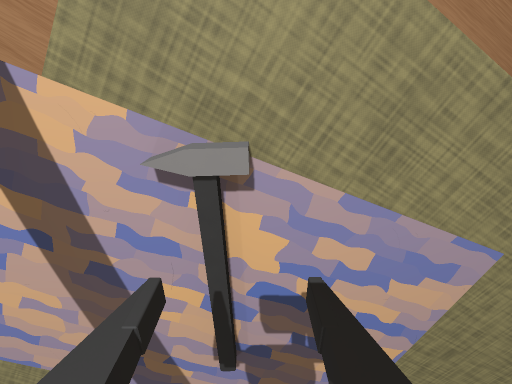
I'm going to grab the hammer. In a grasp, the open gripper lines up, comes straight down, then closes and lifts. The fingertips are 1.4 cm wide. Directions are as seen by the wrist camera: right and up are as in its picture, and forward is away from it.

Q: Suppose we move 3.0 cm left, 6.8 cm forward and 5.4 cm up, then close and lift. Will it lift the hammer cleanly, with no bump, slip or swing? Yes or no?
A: Yes
